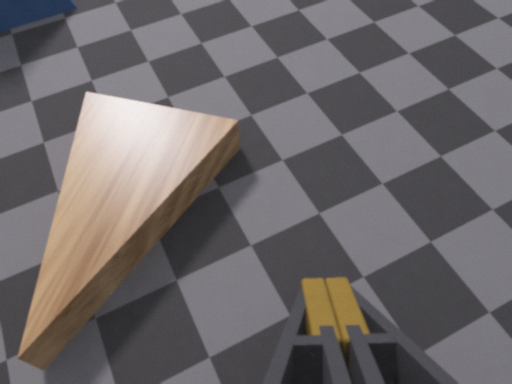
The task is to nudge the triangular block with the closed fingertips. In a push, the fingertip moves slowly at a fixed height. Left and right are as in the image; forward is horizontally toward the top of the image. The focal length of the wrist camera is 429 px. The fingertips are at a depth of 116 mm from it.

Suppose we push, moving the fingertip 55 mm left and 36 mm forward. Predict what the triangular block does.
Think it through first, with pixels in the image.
The push goes from (324, 295) to (142, 190).
In the image, it goes mostly left.
The center of mass is at (129, 183).
The push's line passes through the center of mass.
Pushing left, through the center of mass, slides it with almost no turn.
Answer: It slides along with almost no turn.
